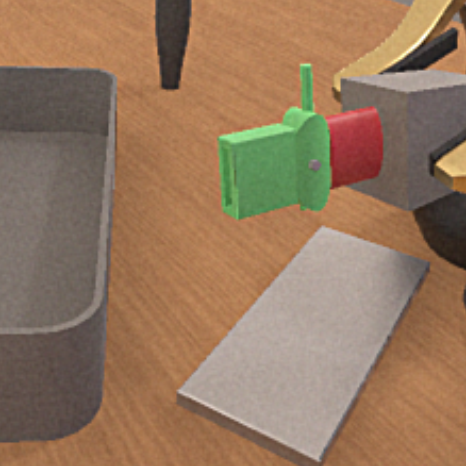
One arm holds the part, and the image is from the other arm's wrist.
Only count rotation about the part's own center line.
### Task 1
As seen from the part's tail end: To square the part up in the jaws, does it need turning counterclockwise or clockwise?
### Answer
Counterclockwise
